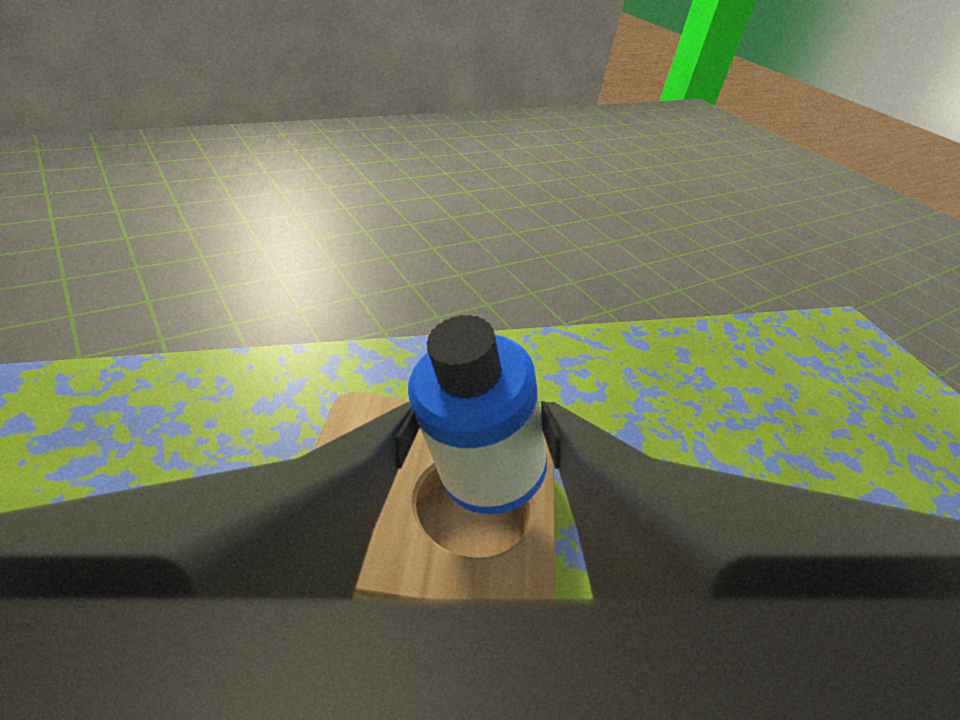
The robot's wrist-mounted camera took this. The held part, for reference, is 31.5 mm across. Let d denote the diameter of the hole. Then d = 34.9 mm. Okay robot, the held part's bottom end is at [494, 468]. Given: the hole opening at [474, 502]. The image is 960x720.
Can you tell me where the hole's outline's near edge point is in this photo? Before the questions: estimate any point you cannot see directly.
[461, 552]
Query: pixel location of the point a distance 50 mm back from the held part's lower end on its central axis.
[464, 355]
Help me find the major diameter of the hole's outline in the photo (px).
115 px
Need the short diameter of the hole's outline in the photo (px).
96 px
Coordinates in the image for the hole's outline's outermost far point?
[485, 458]
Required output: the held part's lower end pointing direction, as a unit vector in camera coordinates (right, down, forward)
[0.15, 0.67, 0.73]
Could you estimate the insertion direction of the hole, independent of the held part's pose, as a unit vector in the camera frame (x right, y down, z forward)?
[-0.15, 0.74, 0.65]
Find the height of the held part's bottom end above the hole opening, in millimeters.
10.8 mm
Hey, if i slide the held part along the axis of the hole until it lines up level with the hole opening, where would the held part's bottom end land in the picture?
[489, 490]
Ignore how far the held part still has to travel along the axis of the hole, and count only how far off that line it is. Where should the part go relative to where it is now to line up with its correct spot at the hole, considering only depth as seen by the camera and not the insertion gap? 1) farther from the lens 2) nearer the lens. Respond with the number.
2
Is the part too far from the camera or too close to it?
Too far from the camera, by 5.5 mm.
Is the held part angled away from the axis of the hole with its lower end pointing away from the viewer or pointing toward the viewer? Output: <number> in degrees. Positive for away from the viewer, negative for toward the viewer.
10
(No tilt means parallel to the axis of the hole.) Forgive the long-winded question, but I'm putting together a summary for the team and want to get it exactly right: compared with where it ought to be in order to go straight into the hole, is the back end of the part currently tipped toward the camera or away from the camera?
Toward
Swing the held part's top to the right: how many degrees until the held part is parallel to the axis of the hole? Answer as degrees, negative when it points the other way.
15
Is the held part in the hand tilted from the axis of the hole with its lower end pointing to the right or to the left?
right
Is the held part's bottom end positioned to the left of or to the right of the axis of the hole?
right
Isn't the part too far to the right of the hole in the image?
Yes
